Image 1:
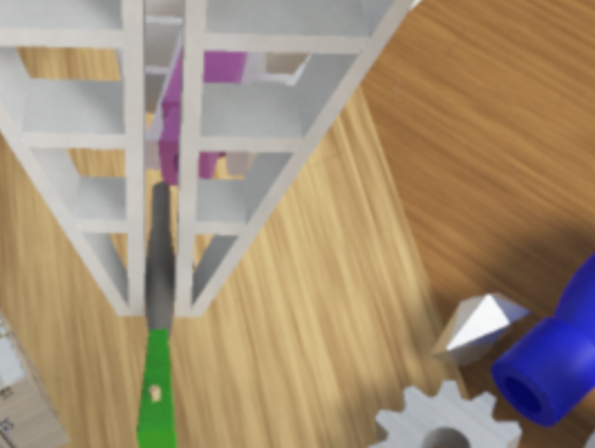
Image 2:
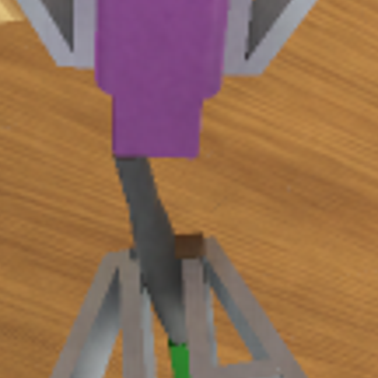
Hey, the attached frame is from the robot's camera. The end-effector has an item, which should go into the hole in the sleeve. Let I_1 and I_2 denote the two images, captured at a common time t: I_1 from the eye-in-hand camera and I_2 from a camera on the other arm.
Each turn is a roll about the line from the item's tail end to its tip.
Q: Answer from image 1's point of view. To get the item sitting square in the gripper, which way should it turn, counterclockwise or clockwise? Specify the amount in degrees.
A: clockwise, 6.0 deg
